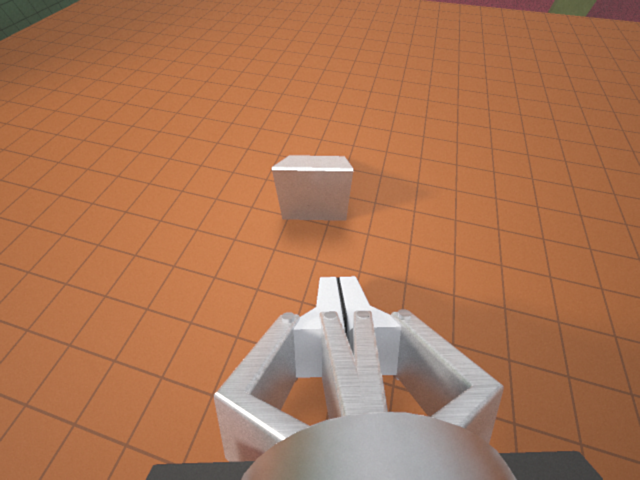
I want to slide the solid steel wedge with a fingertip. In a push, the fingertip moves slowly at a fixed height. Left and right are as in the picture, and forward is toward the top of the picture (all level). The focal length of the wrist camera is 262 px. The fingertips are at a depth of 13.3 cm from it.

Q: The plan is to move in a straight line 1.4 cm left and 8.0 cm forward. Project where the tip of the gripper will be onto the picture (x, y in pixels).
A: (312, 179)

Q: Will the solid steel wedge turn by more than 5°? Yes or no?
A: No
